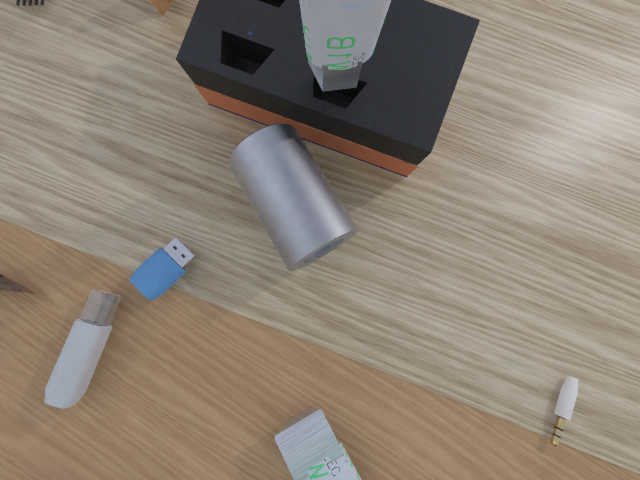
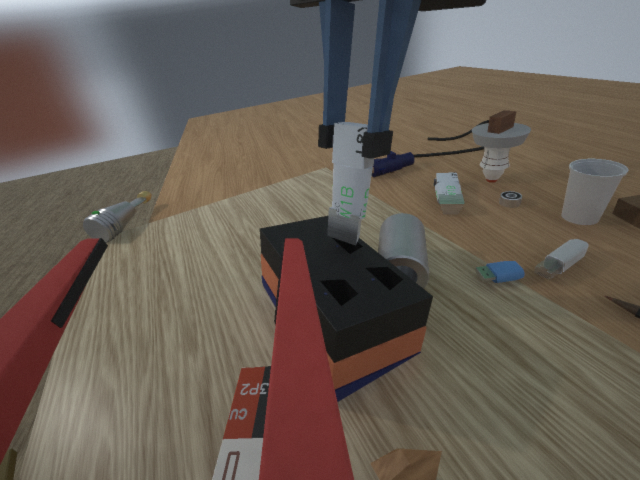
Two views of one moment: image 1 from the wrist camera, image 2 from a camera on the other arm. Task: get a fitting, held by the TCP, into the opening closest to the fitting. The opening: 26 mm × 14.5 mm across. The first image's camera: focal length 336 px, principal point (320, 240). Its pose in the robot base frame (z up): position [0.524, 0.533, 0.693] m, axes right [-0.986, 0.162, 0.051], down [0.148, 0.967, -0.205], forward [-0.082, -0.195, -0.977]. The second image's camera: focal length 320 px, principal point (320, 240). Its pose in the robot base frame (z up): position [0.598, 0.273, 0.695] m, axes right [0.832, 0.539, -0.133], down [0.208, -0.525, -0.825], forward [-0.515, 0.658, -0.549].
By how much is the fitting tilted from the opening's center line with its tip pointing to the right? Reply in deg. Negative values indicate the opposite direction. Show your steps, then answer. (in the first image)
Tip at (337, 75)
30 mm back along its center line: (342, 32)
If it were straight, that would be at (341, 28)
The difference has a component of 1.4 px to the right
At about 2.92 px/mm, that's 1.4 / 2.92 = 0.5 mm
Its back end leans asin(0.5 / 30) = 1° that way, so its tip points to the left
=> -1
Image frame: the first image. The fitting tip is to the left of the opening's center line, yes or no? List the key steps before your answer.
Tip at (337, 75), opening at (335, 87)
Gap along the axis ≈ 5.8 mm
Pushed straight in, it lands at (337, 81)
Its miss has a component of 1.8 px to the right
Scale that way ≈ 2.23 px/mm
Offset = 1.8 / 2.23 = 0.8 mm
=> no
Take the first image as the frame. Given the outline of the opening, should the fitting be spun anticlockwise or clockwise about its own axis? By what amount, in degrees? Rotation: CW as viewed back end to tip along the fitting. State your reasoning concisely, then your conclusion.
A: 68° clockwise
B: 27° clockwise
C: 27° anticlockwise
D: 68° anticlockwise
Across its tip, its midline runs from (312, 78) to (363, 72)
Matched to the opening, that would run from (313, 66) to (361, 84)
So it's rolled about 27° anticlockwise
=> B
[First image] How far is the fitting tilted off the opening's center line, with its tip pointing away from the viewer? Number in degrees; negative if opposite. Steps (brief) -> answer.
Tip at (337, 75)
30 mm back along its center line: (342, 32)
If it were straight, that would be at (341, 28)
The difference has a component of 3.0 px toward the viewer
At about 2.85 px/mm, that's 3.0 / 2.85 = 1.1 mm
Its back end leans asin(1.1 / 30) = 2° that way, so its tip points away from the viewer
=> 2
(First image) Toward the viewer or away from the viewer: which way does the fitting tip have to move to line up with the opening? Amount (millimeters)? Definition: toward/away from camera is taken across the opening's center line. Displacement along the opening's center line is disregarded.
toward, 2.8 mm
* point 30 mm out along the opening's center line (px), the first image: (337, 47)
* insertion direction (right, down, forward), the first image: [0.01, 0.04, 1.00]
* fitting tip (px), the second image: (346, 237)
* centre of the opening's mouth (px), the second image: (348, 243)
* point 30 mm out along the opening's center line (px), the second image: (352, 205)
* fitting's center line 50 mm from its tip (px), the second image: (352, 168)
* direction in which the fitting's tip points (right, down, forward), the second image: [-0.04, 0.89, 0.45]
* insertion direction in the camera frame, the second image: [-0.03, 0.88, 0.48]
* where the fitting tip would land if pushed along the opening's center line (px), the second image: (345, 244)
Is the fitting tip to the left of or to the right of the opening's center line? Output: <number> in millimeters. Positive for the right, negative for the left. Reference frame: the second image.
-2.4
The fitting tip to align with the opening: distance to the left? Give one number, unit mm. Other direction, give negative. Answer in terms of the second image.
-2.4
